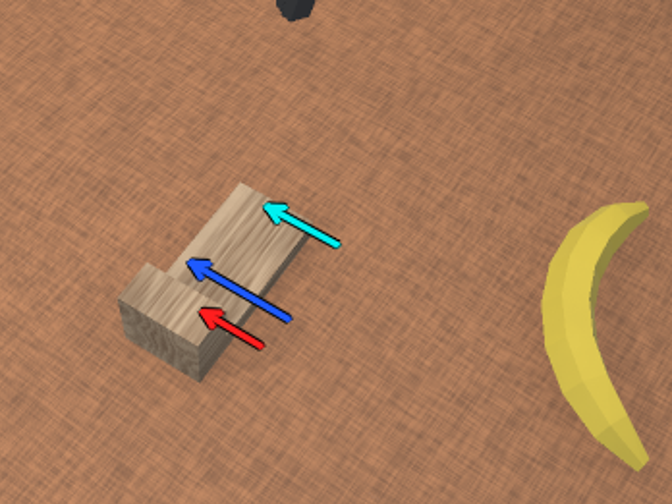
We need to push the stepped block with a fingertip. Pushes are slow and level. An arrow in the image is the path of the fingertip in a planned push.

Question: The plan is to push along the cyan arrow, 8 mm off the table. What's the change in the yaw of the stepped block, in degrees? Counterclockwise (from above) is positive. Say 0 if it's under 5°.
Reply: 24
